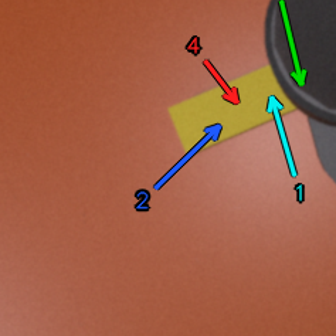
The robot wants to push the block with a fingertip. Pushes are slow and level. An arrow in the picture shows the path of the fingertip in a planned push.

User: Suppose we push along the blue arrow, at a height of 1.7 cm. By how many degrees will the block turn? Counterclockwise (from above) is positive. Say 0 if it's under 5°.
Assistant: 0
